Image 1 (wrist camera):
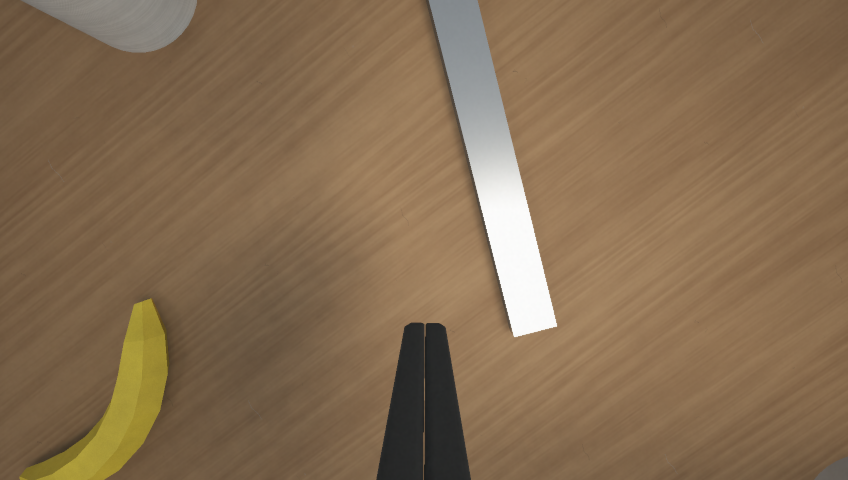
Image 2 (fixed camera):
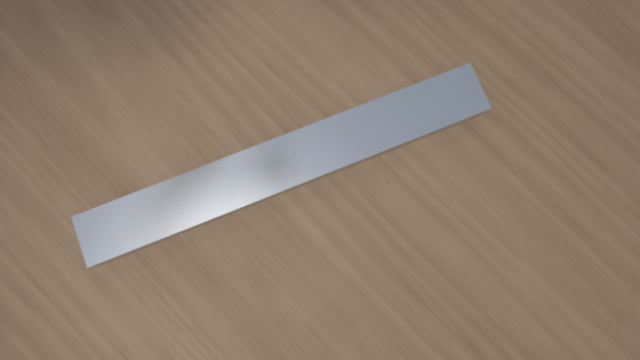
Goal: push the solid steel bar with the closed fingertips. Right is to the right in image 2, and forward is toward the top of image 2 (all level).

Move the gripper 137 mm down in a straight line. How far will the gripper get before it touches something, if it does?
All the way
